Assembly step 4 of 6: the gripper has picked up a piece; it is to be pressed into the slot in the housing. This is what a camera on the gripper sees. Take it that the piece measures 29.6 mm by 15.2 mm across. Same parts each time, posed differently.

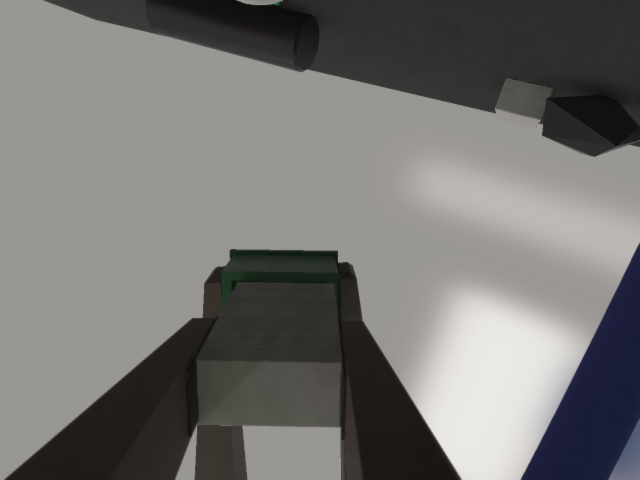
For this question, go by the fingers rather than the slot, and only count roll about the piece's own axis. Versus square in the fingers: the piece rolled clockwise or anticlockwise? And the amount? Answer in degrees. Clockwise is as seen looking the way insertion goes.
0°
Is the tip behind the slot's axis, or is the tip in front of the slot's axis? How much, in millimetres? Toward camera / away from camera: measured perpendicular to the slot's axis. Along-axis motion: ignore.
1.4 mm in front
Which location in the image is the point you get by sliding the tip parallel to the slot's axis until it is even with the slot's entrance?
(286,302)

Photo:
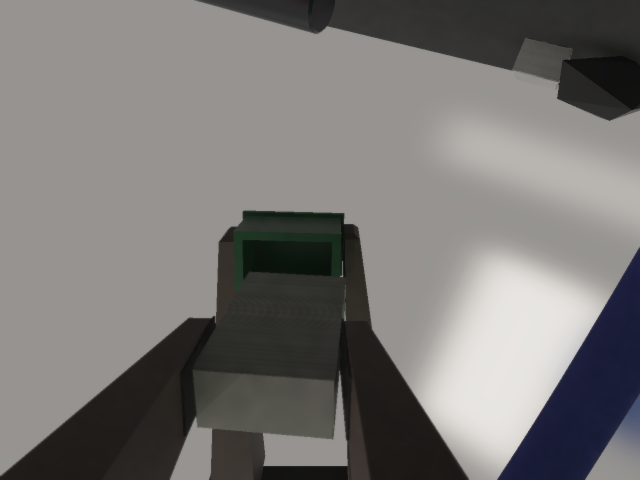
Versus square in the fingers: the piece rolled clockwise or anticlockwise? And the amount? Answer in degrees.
0°
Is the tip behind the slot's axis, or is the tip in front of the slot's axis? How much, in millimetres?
3.3 mm behind
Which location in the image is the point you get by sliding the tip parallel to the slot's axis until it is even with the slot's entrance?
(301,276)
